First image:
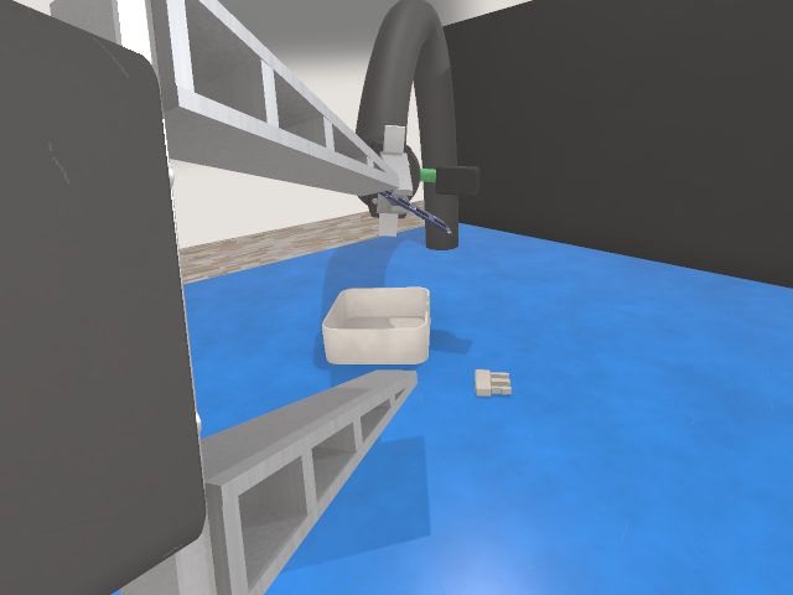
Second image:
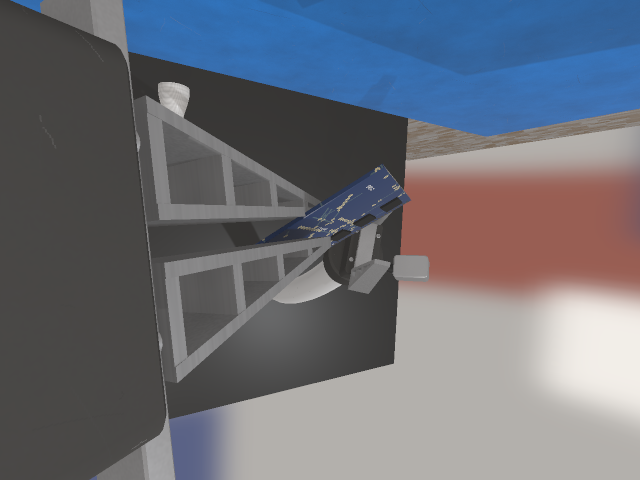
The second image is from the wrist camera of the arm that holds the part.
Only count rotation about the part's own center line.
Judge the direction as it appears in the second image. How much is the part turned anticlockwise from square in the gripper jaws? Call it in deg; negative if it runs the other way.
25
